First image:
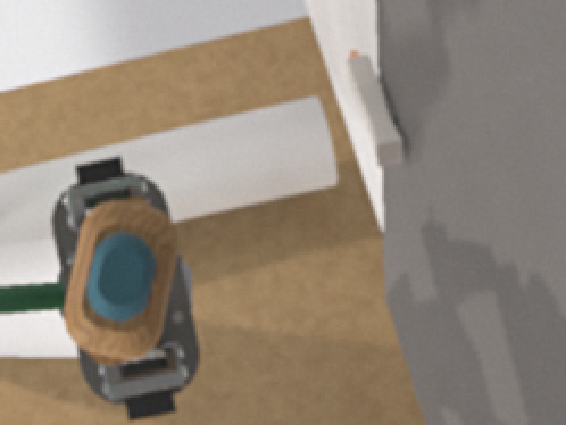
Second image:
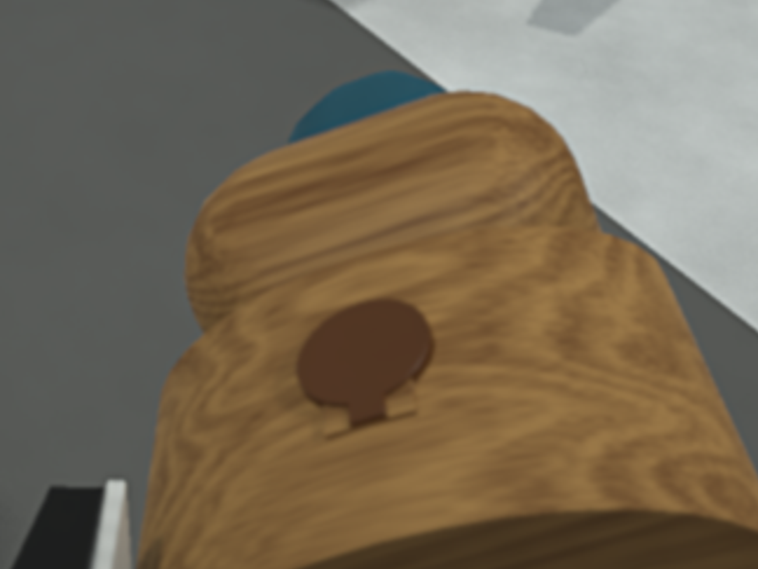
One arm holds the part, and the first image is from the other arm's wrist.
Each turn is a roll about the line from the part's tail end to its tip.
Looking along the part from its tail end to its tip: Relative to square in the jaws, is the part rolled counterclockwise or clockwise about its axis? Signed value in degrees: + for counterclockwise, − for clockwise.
24
